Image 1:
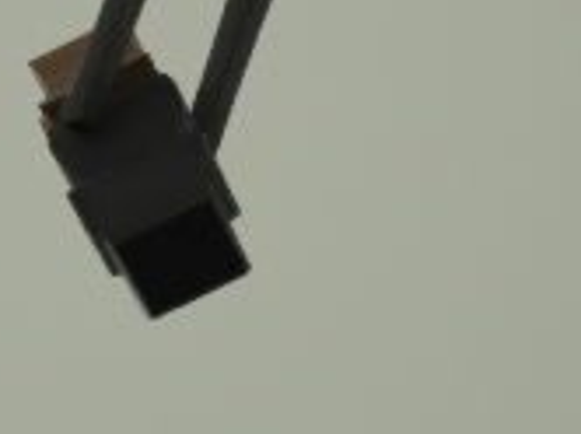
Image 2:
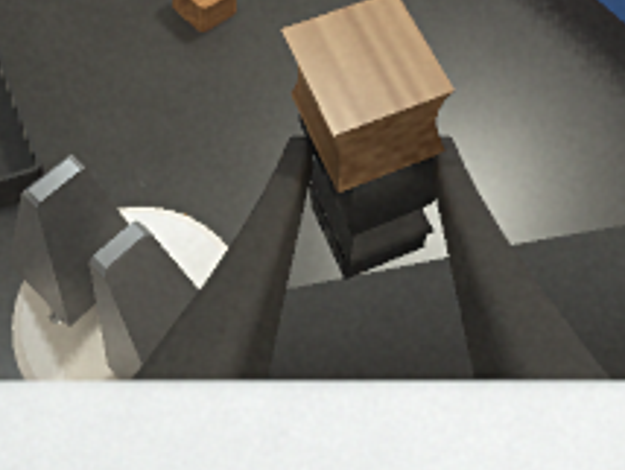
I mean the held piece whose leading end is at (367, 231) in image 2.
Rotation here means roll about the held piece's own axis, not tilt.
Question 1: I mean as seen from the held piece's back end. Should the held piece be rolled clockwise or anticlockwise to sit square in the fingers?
clockwise

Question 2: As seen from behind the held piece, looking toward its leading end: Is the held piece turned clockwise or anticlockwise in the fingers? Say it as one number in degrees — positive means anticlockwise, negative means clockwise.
24

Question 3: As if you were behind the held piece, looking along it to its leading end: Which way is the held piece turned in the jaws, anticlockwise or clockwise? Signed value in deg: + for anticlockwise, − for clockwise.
24

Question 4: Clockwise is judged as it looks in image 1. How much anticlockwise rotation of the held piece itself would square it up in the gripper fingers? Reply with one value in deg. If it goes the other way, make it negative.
24

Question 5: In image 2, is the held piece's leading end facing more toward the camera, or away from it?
away
